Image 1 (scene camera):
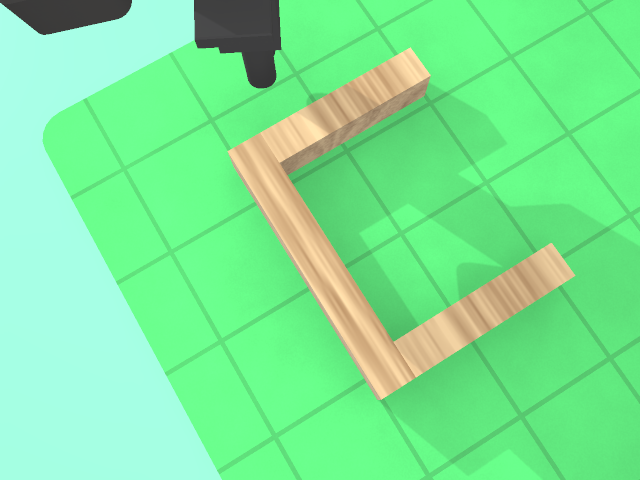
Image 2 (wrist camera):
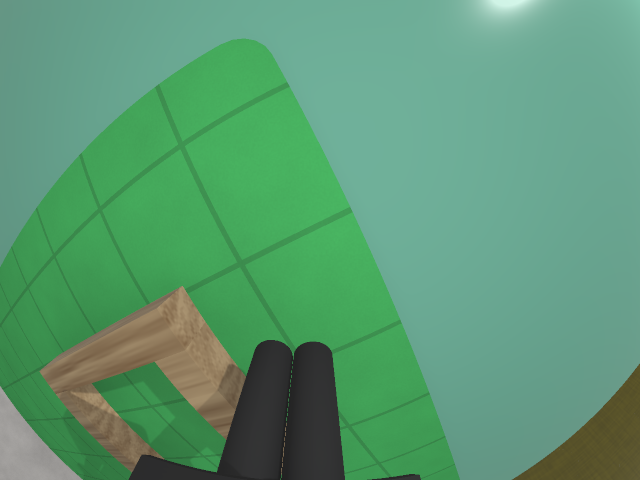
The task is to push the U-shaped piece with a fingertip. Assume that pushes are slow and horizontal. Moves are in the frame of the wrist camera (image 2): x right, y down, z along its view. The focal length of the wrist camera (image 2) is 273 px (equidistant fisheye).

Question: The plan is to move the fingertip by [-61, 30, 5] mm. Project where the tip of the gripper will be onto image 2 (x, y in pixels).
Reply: [158, 396]

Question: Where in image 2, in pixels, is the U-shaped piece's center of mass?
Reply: [132, 398]

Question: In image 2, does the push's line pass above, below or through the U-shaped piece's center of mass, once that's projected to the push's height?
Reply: Through it

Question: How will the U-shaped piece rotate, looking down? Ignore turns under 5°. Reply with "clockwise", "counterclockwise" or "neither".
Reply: neither

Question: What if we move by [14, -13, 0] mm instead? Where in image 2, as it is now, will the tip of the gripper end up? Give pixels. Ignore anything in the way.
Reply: [336, 318]

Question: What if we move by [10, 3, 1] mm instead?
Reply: [322, 362]
